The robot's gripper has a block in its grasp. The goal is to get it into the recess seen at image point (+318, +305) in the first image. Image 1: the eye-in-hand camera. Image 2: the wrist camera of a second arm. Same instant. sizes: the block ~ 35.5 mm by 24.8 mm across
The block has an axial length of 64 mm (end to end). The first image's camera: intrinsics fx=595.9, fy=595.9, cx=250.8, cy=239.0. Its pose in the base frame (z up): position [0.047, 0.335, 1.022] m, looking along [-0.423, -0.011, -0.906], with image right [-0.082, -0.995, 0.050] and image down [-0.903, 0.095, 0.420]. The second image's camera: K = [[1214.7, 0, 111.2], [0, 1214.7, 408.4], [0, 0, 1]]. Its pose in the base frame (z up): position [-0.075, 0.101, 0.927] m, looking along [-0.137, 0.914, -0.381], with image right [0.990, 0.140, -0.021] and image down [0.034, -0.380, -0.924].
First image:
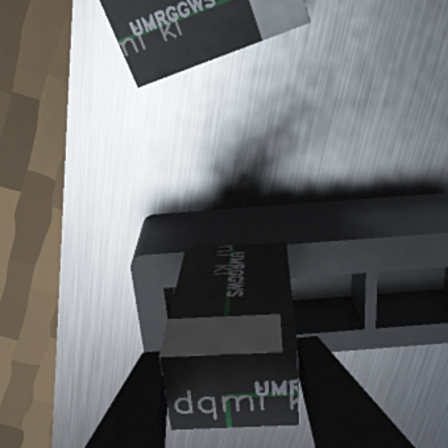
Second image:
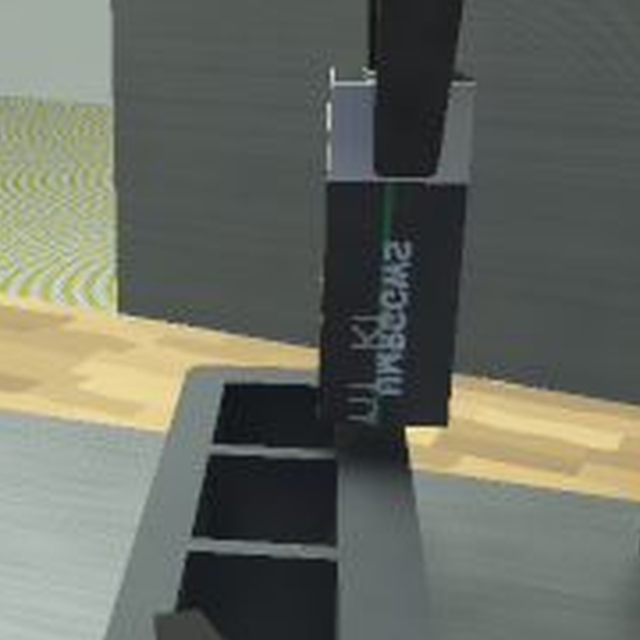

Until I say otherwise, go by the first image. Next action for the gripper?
Tilt the block's back end 3 degrees right, pivoting on its tip. Shift the block 27.6 mm right and 24.5 mm to the far side. Then slide it straight in.
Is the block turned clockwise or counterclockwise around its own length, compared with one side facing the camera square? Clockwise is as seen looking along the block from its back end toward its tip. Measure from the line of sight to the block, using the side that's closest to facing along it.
counterclockwise
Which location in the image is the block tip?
(238,275)
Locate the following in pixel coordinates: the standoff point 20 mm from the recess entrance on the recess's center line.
(327,334)
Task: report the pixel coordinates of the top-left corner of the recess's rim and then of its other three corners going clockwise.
(270,279), (366,272), (364,329), (273,336)
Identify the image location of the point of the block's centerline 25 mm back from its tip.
(236,312)
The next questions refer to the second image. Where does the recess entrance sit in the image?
(268,496)
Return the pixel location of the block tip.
(378,396)
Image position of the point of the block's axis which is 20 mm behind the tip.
(384,302)
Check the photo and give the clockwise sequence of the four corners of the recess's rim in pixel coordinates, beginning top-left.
(208,453), (337,459), (338,547), (190,538)
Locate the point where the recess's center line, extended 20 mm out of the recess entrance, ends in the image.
(271,398)
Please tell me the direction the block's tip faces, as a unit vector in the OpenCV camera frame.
[0.01, 0.95, 0.33]
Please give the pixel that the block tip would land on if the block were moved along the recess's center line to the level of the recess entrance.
(375,437)
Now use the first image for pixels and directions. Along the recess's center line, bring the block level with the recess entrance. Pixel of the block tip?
(237,263)
